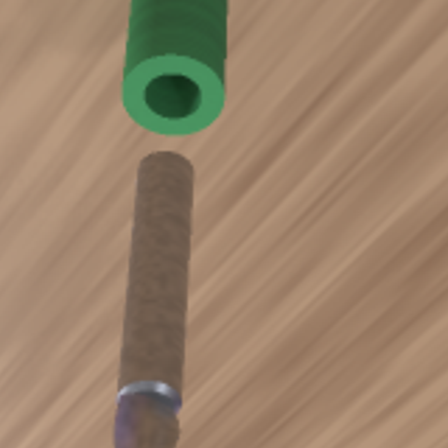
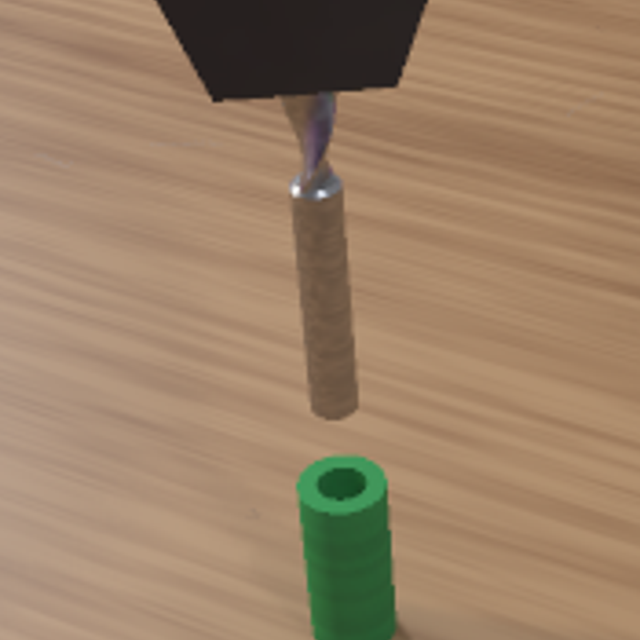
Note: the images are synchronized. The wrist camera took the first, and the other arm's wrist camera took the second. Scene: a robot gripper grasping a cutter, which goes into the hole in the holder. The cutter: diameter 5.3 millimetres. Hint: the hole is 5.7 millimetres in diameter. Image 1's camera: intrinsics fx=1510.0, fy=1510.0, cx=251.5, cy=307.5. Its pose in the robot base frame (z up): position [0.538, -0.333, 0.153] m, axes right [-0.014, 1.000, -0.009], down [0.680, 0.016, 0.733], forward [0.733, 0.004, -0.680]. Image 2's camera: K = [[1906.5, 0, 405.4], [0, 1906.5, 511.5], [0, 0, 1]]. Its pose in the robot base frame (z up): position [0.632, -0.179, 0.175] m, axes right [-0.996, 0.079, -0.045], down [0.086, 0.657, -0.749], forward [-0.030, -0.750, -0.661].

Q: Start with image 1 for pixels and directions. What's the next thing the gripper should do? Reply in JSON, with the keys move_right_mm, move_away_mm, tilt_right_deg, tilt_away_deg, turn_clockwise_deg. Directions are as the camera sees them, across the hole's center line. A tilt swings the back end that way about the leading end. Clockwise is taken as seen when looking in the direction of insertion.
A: {"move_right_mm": 0.2, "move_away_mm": 0.0, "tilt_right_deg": 0, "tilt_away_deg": 0, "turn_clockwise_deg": 0}
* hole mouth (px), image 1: x=173, y=96
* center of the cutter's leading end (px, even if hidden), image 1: x=166, y=168
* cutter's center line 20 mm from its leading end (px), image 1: x=154, y=328
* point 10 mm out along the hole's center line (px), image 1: x=168, y=165
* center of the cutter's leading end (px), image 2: x=335, y=408
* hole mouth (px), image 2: x=341, y=483
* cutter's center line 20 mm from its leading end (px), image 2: x=321, y=253
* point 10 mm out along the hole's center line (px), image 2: x=335, y=413
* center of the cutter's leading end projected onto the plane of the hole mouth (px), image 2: x=341, y=482
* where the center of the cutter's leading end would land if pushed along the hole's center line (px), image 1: x=171, y=96
